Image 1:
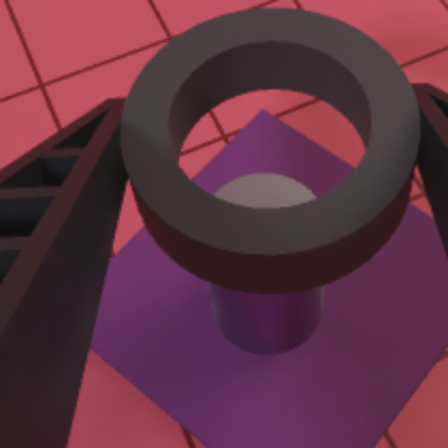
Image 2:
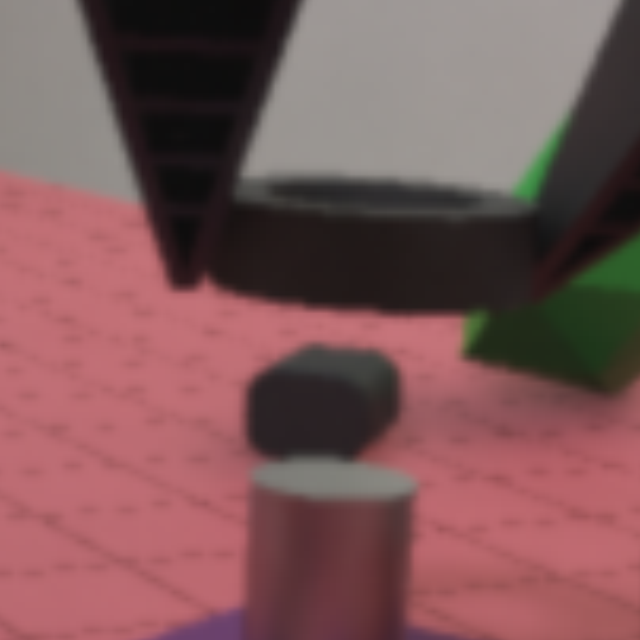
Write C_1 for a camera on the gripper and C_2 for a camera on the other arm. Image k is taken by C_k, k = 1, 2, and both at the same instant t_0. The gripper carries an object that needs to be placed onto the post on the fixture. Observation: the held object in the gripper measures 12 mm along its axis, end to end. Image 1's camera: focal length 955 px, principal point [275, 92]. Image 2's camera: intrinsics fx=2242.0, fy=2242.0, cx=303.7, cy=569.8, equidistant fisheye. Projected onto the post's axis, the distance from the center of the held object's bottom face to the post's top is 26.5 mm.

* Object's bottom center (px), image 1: [272, 165]
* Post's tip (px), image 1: [263, 227]
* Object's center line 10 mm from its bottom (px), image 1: [270, 128]
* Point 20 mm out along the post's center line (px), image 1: [258, 164]
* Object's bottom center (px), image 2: [368, 288]
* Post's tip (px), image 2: [333, 478]
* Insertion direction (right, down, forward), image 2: [-0.06, 0.96, 0.26]
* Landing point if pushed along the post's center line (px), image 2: [355, 487]
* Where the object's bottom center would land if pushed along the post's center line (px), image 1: [276, 249]
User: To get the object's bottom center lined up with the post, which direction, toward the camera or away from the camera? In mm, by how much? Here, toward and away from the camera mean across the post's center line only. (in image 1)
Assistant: Away, 5 mm
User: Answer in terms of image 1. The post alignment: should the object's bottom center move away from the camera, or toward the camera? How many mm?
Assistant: Away, 5 mm
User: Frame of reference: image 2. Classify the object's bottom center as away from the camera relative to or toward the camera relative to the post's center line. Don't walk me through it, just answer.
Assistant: Toward
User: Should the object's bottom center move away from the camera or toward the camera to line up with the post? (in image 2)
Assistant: Away
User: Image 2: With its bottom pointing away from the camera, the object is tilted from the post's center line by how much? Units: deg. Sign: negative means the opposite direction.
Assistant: 1
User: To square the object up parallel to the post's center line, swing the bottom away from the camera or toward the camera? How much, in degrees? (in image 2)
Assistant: Toward, 1°
